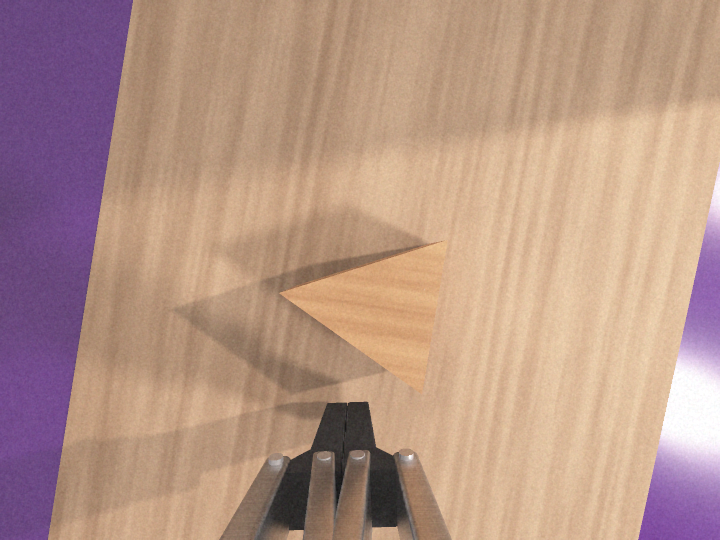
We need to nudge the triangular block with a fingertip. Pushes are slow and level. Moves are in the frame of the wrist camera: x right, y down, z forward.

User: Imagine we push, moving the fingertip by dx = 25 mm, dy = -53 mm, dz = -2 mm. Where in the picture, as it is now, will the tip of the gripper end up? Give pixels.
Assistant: [405, 302]

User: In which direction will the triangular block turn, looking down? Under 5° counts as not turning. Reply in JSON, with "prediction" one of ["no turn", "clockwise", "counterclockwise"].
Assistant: {"prediction": "counterclockwise"}
